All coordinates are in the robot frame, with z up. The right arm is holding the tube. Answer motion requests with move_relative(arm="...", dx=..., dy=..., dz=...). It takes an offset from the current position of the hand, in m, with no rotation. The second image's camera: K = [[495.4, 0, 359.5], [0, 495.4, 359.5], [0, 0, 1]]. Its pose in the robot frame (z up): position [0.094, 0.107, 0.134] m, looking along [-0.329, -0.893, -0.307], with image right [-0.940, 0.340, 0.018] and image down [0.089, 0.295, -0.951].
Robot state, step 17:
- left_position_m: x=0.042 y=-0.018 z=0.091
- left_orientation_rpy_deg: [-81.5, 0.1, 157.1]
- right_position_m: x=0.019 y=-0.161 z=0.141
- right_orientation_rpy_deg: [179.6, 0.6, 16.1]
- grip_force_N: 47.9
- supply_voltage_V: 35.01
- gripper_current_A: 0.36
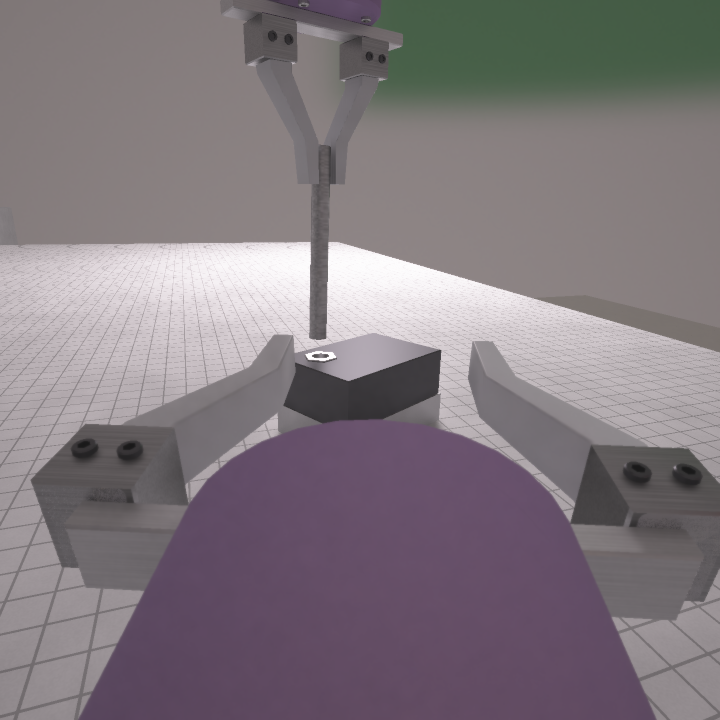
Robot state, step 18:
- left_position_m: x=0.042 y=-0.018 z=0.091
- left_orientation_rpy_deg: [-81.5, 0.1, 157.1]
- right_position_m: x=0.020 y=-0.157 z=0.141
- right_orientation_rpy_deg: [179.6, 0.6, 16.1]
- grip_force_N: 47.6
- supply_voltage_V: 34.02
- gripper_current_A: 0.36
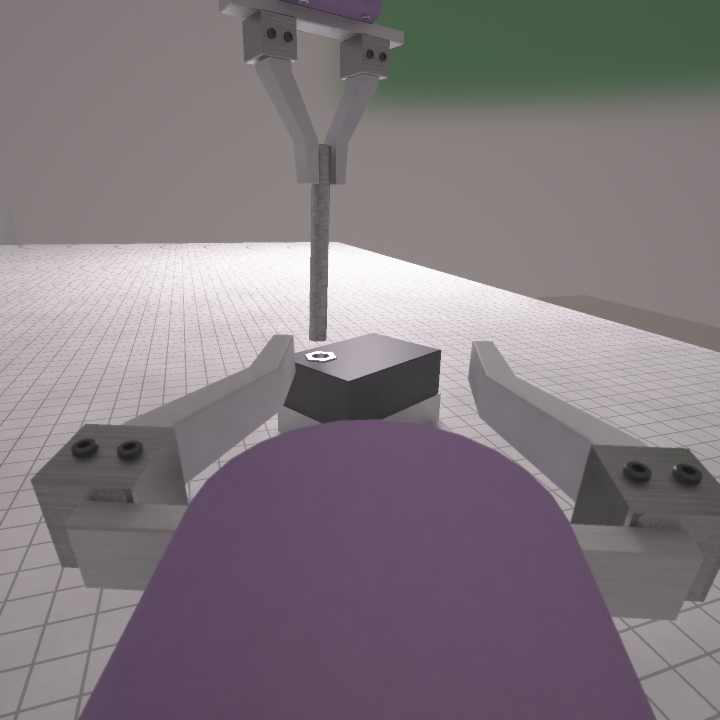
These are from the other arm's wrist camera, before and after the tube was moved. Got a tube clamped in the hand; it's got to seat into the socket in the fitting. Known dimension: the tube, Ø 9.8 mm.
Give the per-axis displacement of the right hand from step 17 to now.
x=0.001 y=0.004 z=0.000

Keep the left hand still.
move_relative(arm="left", dx=0.000, dy=0.000, dz=0.000)
